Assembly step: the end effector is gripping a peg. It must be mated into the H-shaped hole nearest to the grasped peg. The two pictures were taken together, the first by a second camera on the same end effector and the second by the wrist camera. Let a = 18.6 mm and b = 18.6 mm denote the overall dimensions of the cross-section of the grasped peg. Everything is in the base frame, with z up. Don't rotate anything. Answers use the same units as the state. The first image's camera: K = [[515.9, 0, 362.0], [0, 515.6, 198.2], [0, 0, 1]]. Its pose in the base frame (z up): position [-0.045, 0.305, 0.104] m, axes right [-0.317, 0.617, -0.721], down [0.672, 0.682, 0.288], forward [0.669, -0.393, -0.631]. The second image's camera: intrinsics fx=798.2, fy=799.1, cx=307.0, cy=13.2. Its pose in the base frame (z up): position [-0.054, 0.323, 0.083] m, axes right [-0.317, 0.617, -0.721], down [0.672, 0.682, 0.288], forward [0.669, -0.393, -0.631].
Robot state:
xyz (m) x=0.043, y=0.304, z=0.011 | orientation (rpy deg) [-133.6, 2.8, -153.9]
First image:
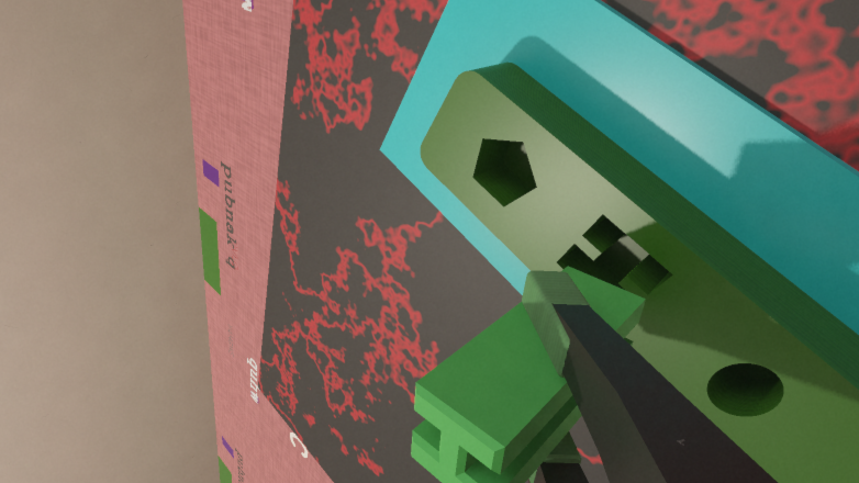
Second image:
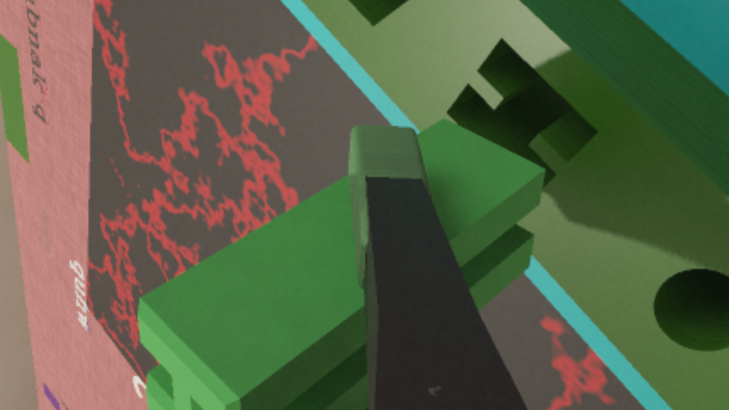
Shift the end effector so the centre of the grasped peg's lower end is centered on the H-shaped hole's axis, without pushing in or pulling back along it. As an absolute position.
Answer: x=0.039, y=0.298, z=0.011

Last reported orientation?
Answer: [-133.6, 2.8, -153.9]

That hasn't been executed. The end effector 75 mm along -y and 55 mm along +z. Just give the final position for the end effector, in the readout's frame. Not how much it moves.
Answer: x=0.043, y=0.229, z=0.066
